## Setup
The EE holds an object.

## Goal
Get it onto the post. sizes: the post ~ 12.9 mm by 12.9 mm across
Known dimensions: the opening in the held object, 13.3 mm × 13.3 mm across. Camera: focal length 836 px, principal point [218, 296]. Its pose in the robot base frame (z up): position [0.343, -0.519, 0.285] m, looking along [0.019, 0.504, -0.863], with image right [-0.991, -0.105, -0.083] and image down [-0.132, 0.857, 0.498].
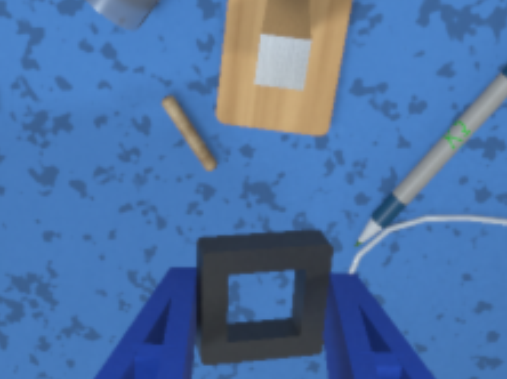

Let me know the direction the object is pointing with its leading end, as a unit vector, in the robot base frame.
[0.28, 0.02, -0.96]
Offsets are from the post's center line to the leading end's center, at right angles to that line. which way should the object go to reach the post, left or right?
right
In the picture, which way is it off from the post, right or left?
left
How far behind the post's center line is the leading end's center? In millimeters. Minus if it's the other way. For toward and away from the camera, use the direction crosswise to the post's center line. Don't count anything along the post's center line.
17.5
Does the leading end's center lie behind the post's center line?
yes
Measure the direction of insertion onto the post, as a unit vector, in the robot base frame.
[0.00, 0.00, -1.00]
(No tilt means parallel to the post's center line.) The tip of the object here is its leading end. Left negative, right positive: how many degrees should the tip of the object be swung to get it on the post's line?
16°
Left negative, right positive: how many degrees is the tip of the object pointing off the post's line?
-16°
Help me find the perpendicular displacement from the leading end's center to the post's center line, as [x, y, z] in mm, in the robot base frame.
[-0.5, -17.6, 0.0]
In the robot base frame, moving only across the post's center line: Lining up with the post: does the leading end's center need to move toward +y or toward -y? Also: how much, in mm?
17.6 mm -y
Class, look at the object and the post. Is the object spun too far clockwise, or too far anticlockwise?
anticlockwise
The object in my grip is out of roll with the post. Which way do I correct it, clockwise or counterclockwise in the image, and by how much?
Clockwise, by 5°.
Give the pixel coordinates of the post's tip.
[282, 62]
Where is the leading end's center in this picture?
[257, 288]
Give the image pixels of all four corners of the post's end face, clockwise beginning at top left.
[260, 34], [311, 40], [303, 90], [254, 84]
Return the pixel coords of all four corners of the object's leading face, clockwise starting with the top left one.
[196, 236], [322, 227], [312, 335], [194, 346]
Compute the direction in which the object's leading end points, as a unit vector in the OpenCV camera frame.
[-0.20, -0.50, 0.85]
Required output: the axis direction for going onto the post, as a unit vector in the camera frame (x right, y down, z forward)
[0.08, -0.50, 0.86]
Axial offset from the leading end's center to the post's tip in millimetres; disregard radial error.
Can't tell exactly when looking along the axis: probably 79 to 103 mm. A side view would help.
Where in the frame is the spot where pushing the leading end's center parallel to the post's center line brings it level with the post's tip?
[271, 128]
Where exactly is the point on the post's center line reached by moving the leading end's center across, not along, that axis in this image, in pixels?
[273, 198]
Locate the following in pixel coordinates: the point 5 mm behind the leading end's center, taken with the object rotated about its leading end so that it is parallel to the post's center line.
[256, 302]
